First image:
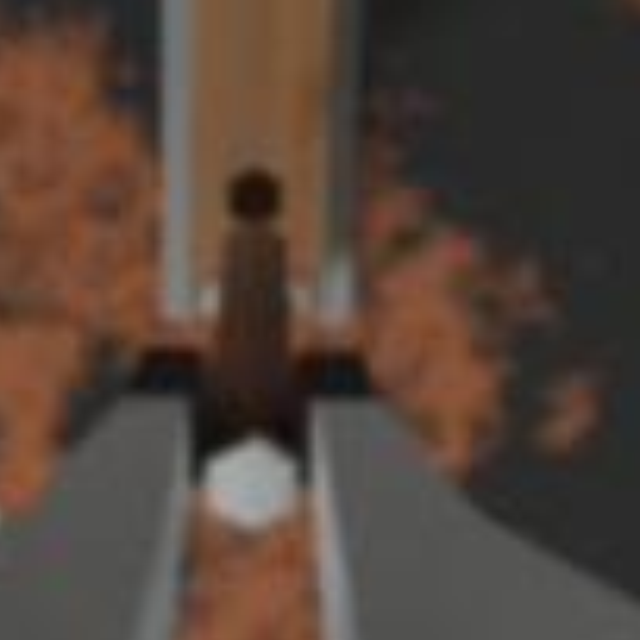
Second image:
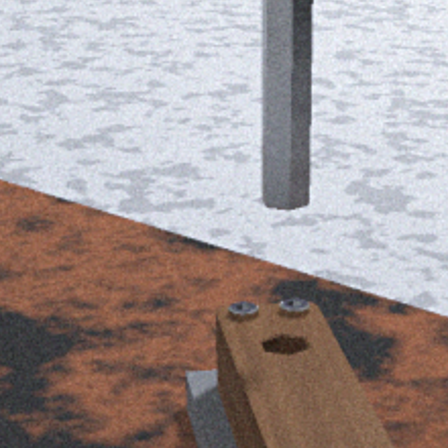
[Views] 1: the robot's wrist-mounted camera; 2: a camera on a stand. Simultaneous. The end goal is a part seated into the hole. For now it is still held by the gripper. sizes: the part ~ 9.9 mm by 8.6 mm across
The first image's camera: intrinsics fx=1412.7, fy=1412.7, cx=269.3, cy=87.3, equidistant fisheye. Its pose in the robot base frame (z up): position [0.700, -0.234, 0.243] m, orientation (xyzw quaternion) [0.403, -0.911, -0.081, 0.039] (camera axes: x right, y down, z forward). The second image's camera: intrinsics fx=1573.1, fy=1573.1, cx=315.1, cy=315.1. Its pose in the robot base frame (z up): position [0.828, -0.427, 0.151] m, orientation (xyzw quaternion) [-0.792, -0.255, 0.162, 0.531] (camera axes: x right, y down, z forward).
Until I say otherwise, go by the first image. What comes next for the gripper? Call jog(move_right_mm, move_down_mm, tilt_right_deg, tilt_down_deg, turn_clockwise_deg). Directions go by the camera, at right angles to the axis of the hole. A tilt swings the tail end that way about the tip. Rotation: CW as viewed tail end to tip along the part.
jog(-0.1, 0.0, 0, 0, 0)
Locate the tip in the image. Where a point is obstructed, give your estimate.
[255, 251]
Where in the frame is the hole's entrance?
[255, 198]
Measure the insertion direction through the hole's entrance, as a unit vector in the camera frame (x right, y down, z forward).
[-0.01, -0.18, 0.98]
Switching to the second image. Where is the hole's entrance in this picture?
[284, 344]
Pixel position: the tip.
[285, 203]
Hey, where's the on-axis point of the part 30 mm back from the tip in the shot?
[286, 49]
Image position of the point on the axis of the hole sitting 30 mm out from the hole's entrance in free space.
[285, 201]
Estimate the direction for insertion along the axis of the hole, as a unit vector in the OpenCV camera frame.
[-0.01, 0.92, 0.38]
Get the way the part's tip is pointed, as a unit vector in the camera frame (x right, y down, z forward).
[-0.02, 0.92, 0.38]
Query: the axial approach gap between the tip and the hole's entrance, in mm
29.5 mm
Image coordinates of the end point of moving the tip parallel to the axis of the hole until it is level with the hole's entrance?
[284, 344]
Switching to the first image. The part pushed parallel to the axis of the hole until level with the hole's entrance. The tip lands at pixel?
[256, 197]
